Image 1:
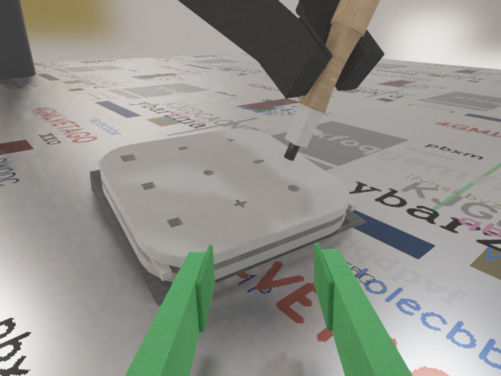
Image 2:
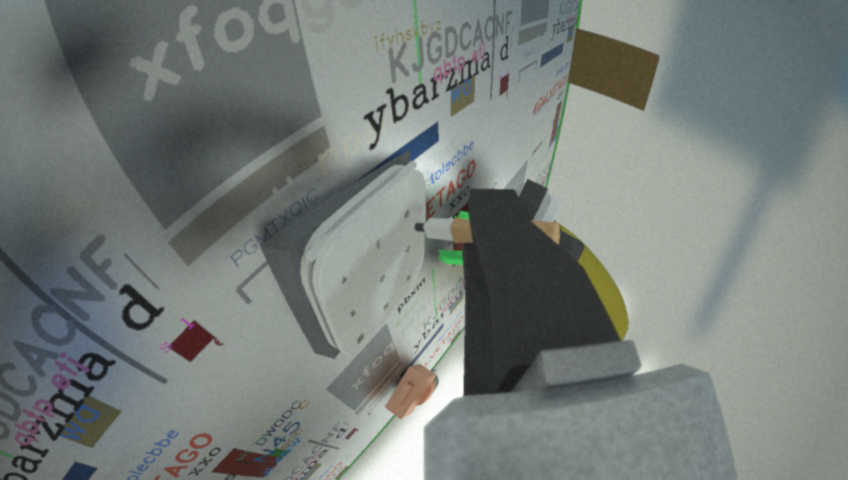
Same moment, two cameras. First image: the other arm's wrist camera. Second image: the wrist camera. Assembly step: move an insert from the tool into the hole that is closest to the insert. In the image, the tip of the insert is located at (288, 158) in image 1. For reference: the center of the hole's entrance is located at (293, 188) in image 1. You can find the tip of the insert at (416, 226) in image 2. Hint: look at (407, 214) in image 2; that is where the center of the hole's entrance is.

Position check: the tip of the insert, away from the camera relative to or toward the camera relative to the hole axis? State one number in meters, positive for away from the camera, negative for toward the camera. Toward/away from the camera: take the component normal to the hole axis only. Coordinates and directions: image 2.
-0.0056
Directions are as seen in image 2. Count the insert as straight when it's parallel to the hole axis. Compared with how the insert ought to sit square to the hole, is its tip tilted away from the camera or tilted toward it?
Away from the camera
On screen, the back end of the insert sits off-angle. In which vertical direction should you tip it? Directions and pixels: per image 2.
Down
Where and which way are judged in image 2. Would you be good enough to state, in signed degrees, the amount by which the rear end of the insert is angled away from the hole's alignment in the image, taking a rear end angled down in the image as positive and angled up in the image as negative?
-14°
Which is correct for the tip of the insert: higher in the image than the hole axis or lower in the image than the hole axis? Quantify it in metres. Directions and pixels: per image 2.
Lower, 0.0043 m
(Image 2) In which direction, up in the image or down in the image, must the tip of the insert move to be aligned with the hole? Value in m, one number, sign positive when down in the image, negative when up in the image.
-0.0043
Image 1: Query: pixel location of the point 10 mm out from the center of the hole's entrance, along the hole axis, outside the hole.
(297, 166)
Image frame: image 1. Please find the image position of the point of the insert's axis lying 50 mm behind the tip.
(344, 34)
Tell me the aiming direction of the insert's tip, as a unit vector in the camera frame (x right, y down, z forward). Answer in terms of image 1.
[-0.37, 0.87, 0.31]
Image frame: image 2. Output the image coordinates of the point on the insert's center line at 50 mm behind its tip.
(515, 234)
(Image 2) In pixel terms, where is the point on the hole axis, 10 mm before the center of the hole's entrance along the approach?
(424, 220)
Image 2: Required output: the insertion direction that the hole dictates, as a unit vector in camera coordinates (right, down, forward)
[-0.87, -0.36, 0.35]
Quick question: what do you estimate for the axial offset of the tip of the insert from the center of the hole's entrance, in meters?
0.0100 m
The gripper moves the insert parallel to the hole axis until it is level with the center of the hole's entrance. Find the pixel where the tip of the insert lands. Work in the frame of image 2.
(399, 220)
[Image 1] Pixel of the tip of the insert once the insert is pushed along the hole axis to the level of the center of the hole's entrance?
(285, 179)
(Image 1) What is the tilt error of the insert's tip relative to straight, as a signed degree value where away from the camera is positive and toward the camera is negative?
-14°
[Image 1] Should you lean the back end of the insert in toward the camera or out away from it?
toward
